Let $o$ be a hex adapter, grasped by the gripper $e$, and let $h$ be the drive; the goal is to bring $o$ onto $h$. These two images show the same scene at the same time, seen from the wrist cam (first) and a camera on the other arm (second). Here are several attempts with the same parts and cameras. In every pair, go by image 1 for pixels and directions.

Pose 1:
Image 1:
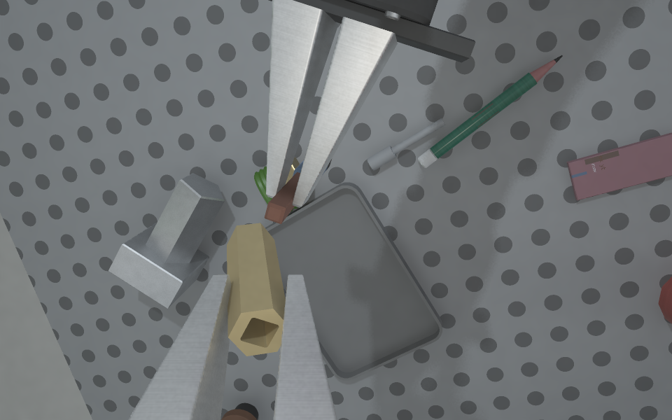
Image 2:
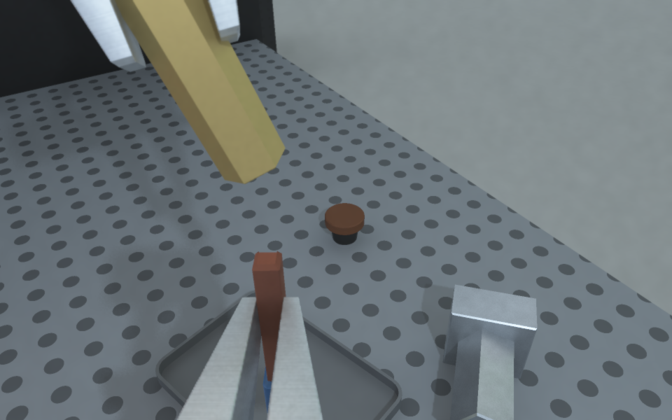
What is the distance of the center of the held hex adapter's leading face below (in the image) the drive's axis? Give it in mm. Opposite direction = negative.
0.0

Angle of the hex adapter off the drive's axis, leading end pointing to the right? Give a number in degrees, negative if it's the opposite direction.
-21

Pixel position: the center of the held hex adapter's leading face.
(250, 241)

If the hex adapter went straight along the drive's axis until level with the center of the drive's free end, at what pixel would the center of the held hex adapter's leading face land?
(274, 214)

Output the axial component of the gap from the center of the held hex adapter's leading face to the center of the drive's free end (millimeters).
24.8 mm

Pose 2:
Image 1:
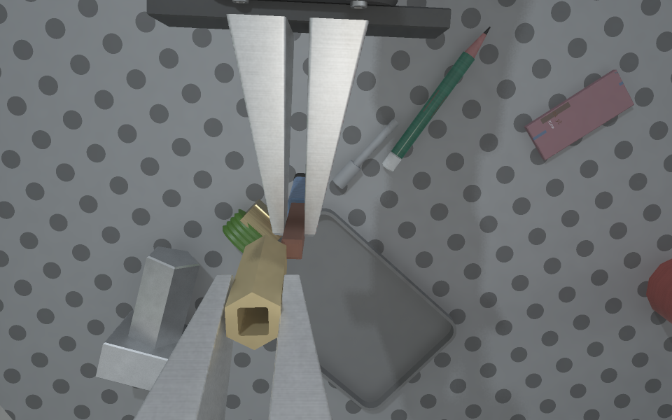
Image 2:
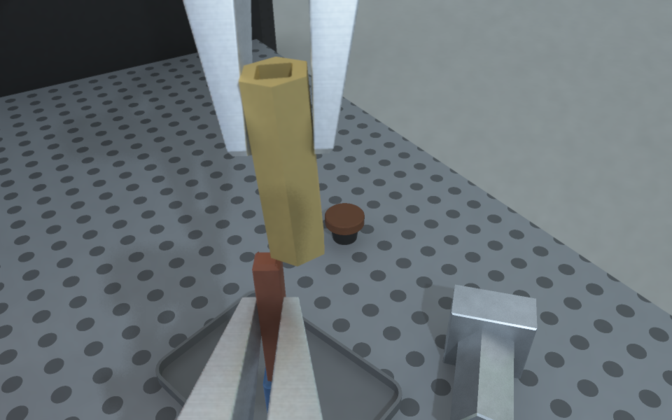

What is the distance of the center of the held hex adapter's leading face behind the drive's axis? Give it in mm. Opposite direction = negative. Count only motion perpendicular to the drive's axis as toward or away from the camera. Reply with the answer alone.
+2.9

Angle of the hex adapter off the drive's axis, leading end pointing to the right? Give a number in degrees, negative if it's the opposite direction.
-2

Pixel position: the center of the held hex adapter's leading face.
(266, 256)

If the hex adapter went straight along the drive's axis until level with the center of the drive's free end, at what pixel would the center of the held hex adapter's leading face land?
(267, 253)

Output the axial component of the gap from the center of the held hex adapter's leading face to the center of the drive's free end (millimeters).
2.2 mm

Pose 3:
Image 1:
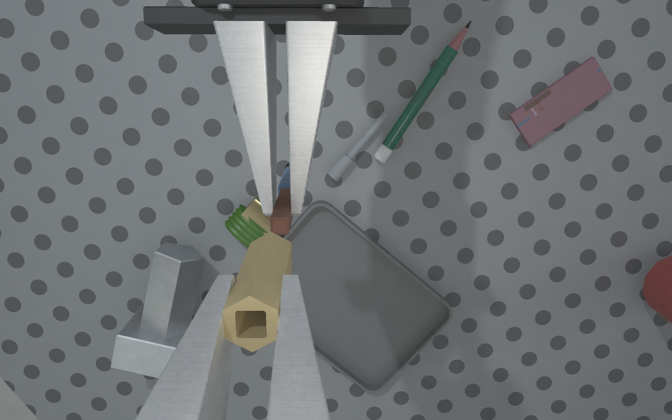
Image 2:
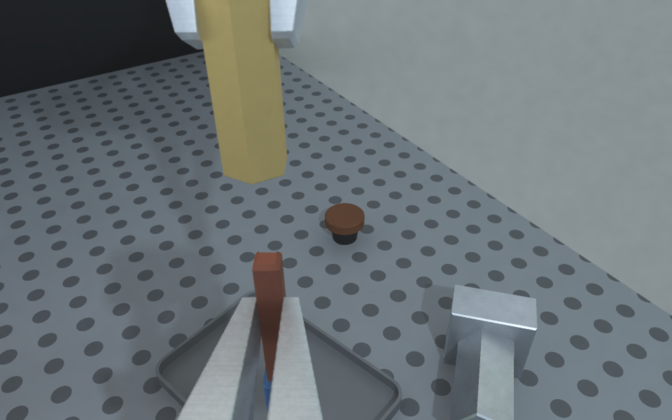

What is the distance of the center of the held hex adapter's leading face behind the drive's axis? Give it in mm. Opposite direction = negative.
0.0

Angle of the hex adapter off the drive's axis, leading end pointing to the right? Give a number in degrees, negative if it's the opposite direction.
0

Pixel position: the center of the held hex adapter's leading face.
(271, 253)

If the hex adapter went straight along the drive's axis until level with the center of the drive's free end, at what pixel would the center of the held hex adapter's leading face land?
(279, 227)

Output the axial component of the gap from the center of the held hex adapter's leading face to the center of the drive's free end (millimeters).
24.2 mm

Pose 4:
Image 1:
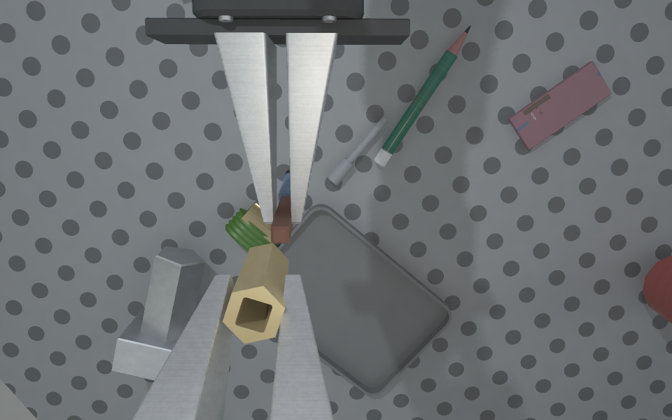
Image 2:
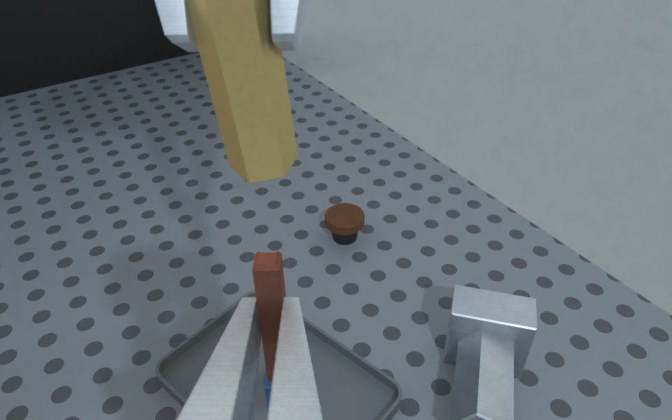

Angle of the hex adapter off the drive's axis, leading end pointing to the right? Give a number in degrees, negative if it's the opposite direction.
-1

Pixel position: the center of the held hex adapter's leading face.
(265, 264)

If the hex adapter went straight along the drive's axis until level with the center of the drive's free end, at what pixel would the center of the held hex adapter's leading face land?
(274, 235)

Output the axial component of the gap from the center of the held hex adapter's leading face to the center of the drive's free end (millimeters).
25.3 mm
